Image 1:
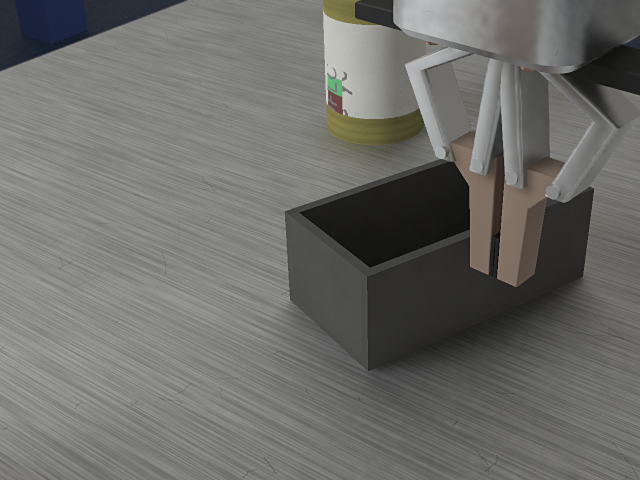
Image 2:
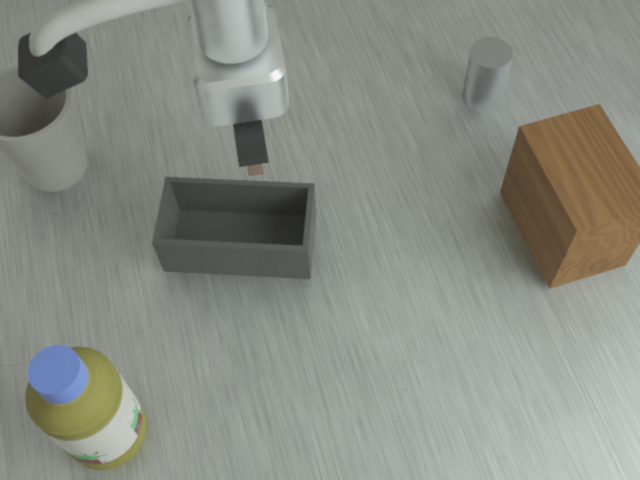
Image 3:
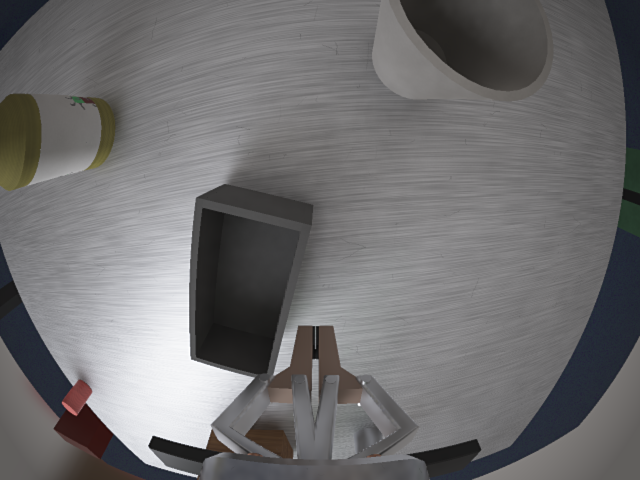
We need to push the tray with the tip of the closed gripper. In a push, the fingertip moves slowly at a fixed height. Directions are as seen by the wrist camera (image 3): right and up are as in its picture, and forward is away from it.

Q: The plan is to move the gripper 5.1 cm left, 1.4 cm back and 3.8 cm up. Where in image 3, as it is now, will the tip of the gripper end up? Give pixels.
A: (216, 268)

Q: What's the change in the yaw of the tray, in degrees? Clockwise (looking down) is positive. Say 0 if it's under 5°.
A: -26

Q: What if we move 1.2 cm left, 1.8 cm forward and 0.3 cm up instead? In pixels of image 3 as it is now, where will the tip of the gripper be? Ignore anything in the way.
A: (297, 319)
